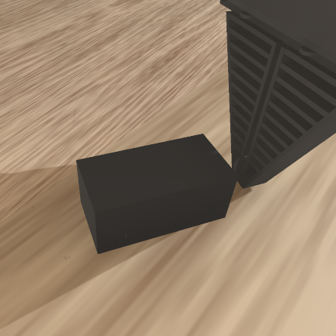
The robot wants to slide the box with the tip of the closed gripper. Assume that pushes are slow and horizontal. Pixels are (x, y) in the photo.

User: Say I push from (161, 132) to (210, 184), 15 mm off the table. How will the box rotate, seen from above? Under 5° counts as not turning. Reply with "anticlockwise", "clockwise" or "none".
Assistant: clockwise
